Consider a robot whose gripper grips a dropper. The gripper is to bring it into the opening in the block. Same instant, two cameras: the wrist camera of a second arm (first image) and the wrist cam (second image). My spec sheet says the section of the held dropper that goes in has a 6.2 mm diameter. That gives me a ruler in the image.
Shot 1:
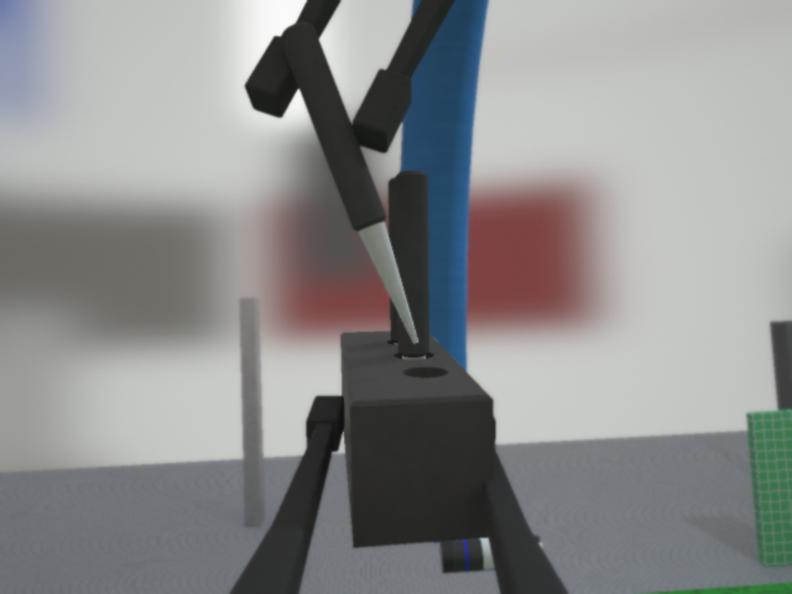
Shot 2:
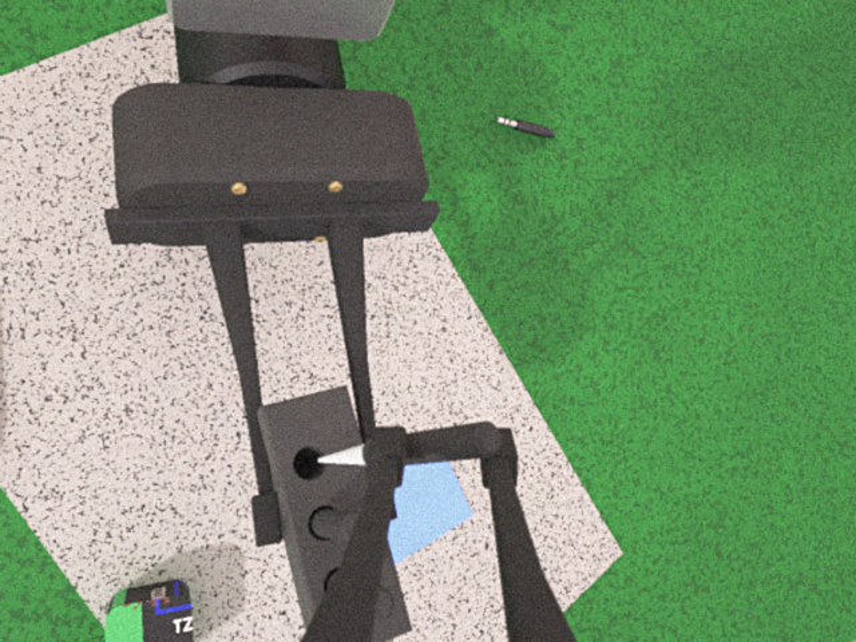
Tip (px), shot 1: (415, 342)
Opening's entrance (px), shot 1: (425, 372)
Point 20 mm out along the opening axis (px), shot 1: (424, 284)
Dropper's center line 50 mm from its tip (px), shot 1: (335, 132)
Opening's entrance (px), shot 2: (309, 463)
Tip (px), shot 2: (320, 460)
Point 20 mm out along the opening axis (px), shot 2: (320, 458)
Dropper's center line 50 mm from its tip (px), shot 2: (423, 447)
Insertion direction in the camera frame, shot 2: [-0.33, 0.27, 0.91]
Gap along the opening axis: 6.8 mm
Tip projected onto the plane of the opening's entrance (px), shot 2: (316, 461)
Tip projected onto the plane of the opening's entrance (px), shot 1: (416, 372)

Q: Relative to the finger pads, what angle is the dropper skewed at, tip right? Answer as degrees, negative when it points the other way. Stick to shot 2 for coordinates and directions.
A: -40

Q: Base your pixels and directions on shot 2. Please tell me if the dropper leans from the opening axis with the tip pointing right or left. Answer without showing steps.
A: Left

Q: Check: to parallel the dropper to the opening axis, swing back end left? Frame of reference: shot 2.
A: Yes

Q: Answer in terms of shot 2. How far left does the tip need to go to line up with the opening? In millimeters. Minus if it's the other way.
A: 2.0

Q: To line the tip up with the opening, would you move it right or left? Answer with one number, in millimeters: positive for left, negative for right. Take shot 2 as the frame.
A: 2.0

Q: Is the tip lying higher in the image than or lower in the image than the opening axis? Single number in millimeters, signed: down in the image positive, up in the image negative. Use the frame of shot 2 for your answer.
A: -0.6
